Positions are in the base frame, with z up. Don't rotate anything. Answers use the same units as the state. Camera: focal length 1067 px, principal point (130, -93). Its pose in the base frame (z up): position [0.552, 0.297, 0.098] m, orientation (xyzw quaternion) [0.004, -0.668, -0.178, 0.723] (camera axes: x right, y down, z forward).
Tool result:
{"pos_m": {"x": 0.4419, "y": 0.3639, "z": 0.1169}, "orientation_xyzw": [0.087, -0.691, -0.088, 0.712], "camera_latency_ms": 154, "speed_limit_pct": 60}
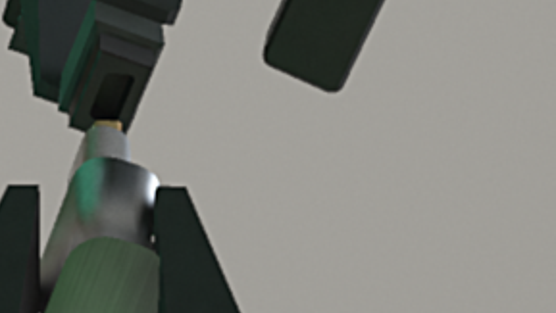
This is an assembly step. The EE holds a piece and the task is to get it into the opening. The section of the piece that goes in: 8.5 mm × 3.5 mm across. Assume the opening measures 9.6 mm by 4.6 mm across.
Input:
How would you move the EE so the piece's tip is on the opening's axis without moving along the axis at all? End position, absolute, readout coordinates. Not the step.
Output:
{"x": 0.4419, "y": 0.3618, "z": 0.1180}
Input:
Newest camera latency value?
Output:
154 ms
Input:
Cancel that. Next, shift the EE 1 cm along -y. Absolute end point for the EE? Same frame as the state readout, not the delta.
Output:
{"x": 0.4419, "y": 0.3539, "z": 0.1169}
